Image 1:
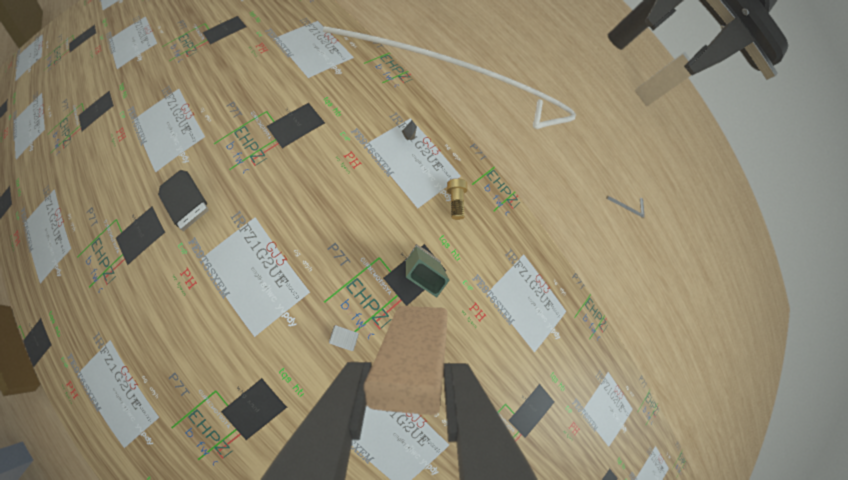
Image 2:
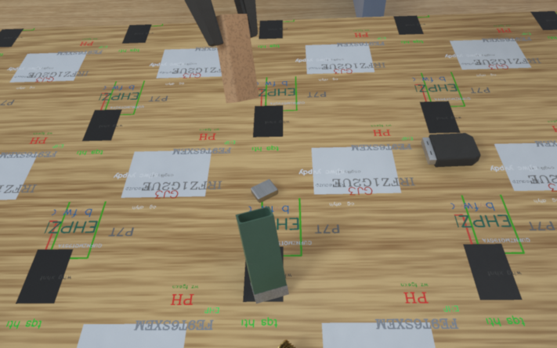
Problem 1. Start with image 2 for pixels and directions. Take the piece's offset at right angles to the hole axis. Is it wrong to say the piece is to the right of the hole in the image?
No

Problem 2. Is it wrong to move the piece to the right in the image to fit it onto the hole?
Yes

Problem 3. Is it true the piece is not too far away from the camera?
No

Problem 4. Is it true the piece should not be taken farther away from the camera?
Yes

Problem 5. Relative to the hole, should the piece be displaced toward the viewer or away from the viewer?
Toward the viewer

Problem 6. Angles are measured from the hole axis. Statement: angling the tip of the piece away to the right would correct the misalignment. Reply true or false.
true

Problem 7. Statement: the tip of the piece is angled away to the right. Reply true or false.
false

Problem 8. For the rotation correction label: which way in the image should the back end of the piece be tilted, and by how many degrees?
Left, 2°

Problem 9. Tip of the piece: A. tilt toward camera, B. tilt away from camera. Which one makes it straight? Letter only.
B

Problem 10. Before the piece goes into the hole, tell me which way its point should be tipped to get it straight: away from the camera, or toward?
Away

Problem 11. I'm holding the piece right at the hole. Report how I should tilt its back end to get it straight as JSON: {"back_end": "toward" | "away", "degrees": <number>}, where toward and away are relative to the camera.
{"back_end": "toward", "degrees": 11}
